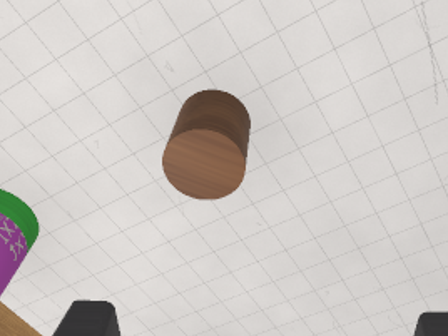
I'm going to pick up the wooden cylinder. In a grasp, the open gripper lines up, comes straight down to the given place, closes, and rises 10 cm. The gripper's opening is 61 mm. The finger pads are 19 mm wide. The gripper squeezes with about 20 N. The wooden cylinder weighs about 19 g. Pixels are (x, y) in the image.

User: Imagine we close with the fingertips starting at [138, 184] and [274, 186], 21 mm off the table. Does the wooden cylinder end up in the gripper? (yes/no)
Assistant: no
